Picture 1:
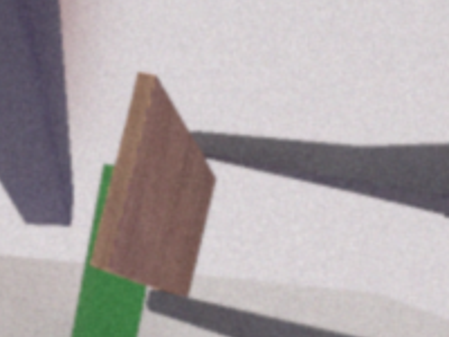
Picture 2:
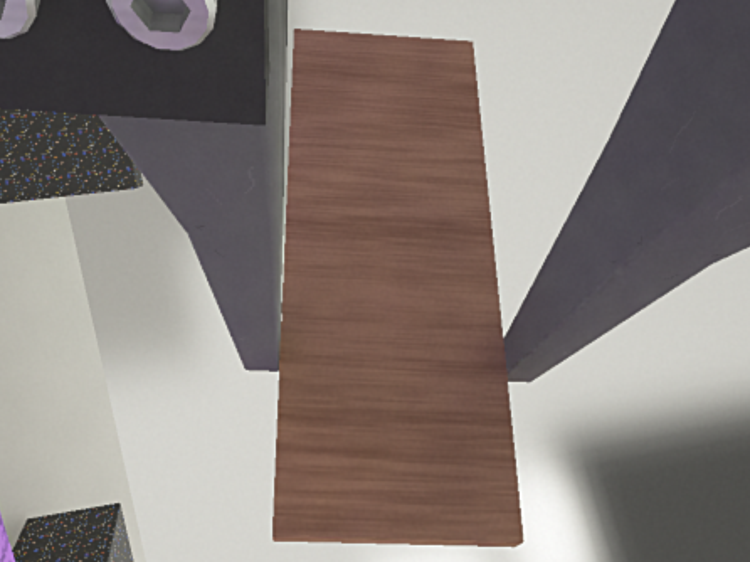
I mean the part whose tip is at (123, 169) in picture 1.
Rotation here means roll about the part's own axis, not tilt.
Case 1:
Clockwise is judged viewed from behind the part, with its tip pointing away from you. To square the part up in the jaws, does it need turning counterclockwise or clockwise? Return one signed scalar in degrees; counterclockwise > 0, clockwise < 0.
0.0

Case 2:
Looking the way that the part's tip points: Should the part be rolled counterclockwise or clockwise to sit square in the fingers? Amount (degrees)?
0.0°
